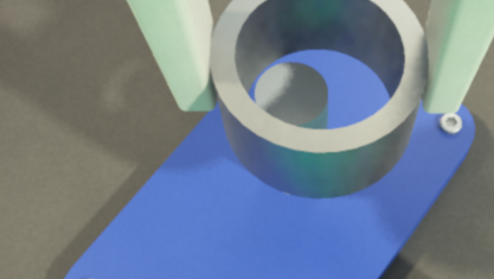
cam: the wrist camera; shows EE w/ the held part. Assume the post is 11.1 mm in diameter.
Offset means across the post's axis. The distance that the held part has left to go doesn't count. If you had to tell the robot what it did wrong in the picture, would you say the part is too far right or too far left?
I'd say it's too far right.

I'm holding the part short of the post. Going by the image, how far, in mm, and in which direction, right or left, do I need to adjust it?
4.0 mm, left

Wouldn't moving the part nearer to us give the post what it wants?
No
